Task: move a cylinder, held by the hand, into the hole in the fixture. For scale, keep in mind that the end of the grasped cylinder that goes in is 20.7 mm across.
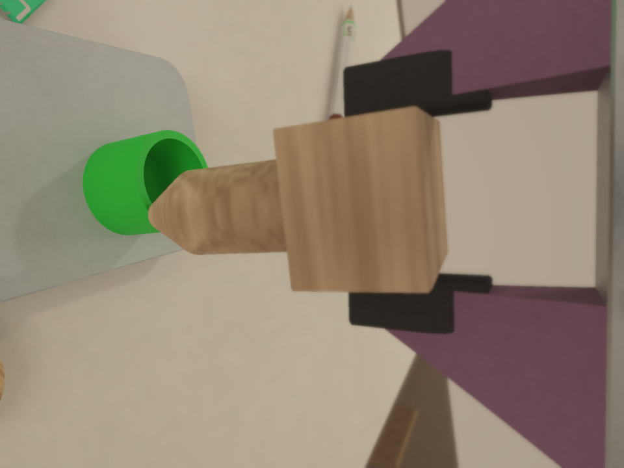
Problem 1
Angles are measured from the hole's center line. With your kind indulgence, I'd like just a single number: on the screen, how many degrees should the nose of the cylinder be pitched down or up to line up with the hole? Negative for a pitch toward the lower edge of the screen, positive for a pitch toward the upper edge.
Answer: -2°
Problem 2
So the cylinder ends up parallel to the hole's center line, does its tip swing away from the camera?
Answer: Yes
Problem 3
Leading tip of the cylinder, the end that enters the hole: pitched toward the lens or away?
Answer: Toward the lens
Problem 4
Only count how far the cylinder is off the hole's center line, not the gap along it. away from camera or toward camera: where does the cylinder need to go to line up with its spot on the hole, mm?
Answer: away from camera, 9.4 mm
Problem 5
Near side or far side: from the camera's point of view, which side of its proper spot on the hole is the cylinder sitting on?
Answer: Near side
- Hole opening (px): [177, 180]
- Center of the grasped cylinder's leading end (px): [157, 215]
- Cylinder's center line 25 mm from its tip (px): [241, 209]
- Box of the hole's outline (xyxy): [143, 138, 206, 222]
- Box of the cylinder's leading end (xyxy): [148, 202, 167, 228]
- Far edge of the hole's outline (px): [205, 178]
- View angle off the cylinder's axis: 47°
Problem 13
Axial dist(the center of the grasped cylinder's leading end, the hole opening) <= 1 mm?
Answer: Yes
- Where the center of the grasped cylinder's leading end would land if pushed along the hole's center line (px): [156, 215]
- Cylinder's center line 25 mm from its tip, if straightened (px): [236, 206]
